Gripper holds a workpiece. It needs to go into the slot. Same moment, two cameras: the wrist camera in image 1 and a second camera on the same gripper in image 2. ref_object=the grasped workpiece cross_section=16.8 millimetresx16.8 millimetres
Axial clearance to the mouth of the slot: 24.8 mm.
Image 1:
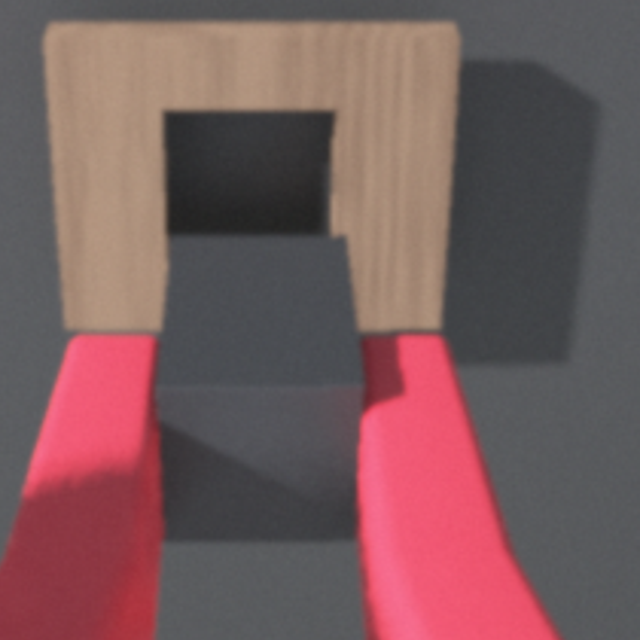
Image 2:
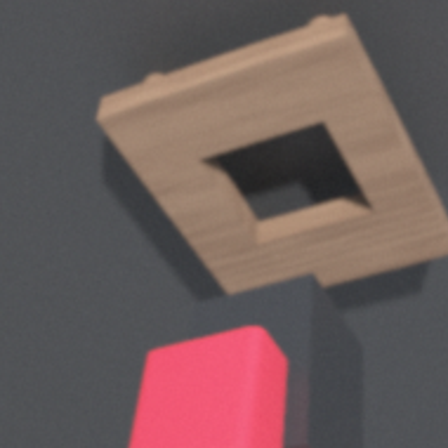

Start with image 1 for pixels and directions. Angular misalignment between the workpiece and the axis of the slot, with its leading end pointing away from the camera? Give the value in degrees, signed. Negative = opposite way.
0
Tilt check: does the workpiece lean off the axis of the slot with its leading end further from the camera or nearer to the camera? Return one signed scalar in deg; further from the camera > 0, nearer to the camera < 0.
0
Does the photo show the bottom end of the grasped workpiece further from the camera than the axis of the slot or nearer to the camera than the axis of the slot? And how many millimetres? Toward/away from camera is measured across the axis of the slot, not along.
Further, 0.5 mm
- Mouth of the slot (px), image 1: (249, 187)
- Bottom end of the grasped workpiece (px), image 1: (258, 309)
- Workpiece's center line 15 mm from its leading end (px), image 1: (259, 400)
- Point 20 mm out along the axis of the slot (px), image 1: (248, 279)
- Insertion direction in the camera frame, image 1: [0.00, -0.46, 0.89]
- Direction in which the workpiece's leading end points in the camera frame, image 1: [0.00, -0.46, 0.89]
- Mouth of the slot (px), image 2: (288, 186)
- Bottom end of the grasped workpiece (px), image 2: (280, 325)
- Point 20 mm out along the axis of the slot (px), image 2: (281, 292)
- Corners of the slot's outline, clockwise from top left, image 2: (198, 159), (323, 120), (374, 211), (257, 244)
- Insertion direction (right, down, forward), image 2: [0.05, -0.75, 0.66]
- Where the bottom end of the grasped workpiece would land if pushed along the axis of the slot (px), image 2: (288, 191)
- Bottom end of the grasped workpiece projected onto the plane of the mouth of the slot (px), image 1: (258, 191)
